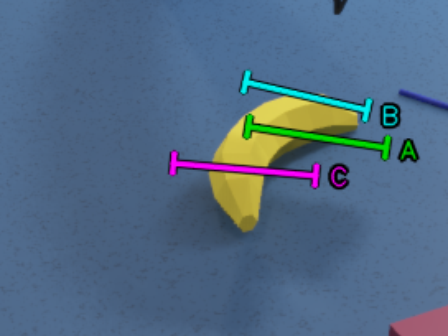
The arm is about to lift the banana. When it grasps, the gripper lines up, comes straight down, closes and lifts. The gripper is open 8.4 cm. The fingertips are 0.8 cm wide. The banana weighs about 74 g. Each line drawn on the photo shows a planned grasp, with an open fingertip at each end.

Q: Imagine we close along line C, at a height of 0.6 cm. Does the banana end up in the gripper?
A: Yes.
